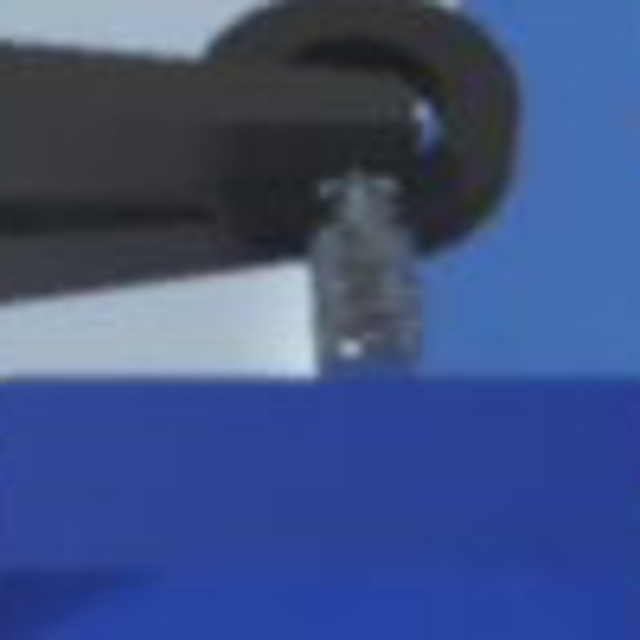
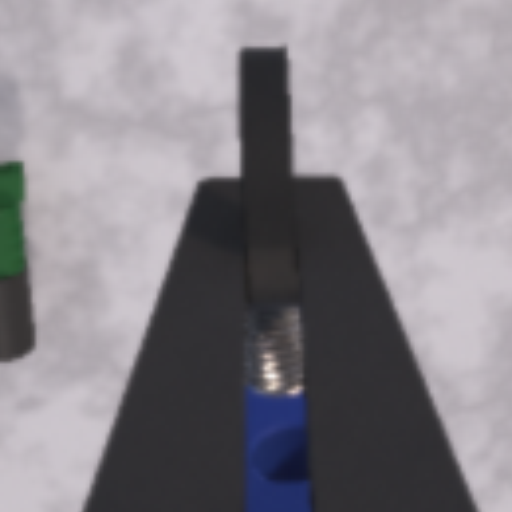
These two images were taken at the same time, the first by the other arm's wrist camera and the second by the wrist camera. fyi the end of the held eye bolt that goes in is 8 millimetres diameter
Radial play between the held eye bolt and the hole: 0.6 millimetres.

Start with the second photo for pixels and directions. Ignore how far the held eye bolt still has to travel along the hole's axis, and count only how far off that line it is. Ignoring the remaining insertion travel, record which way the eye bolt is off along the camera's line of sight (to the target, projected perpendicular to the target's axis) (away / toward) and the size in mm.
Away, 2 mm

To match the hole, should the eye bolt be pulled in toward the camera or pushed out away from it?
Pulled in

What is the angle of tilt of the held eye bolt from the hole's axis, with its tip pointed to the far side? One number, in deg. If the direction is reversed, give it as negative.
3

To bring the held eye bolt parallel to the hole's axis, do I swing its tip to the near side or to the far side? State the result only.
near side
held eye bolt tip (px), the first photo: (369, 381)
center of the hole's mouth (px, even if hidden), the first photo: (341, 472)
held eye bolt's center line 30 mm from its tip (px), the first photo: (349, 71)
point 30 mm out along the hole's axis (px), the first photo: (338, 162)
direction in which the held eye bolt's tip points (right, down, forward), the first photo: [0.04, 0.81, -0.59]
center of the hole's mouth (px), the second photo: (293, 450)
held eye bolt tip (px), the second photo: (278, 374)
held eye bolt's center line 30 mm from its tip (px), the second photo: (266, 127)
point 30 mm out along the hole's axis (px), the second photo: (259, 208)
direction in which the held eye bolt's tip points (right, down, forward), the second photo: [0.05, 0.90, 0.42]
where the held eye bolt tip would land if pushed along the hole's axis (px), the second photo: (287, 438)
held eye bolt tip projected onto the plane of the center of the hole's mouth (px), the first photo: (371, 477)

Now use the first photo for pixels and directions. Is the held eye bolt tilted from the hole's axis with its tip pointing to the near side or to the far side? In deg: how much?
far side, 4°

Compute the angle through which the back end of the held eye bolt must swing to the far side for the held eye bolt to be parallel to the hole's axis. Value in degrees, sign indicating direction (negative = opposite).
4

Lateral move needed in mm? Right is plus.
-2 mm

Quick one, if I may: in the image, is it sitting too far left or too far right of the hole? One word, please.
right

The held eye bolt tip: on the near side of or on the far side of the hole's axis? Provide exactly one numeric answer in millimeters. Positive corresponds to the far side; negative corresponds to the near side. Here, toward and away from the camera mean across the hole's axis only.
1
